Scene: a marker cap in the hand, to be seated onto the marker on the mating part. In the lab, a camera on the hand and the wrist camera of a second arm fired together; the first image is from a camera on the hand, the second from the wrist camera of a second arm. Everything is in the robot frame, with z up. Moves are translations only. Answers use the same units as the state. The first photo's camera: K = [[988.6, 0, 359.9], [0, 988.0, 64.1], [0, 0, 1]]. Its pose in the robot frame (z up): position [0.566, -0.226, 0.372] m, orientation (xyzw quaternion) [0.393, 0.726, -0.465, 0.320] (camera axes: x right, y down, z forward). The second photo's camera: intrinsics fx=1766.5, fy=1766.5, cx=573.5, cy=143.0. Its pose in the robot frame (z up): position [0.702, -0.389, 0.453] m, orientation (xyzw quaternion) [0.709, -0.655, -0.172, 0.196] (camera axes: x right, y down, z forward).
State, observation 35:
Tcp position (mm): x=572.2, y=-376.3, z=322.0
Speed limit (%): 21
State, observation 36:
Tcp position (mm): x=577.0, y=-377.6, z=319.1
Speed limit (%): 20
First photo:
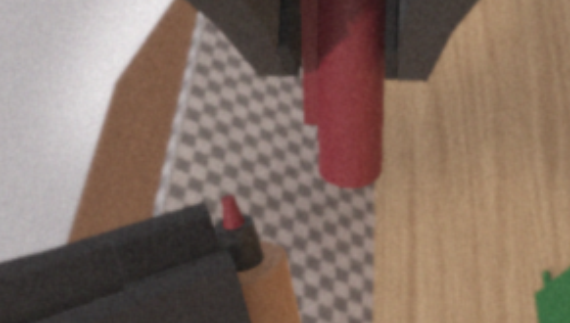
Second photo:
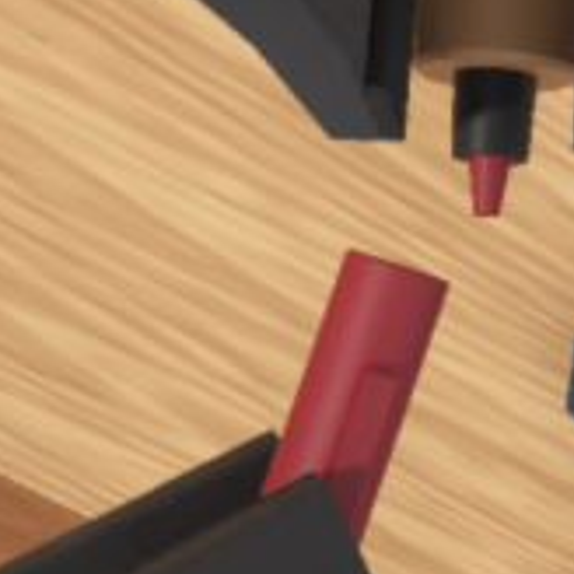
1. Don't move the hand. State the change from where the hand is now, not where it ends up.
x=0.0, y=0.0, z=0.0
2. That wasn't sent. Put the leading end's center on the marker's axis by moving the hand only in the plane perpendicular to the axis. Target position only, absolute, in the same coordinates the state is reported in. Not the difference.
x=590.7, y=-386.0, z=335.2
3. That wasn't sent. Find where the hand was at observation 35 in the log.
x=572.2, y=-376.3, z=322.0
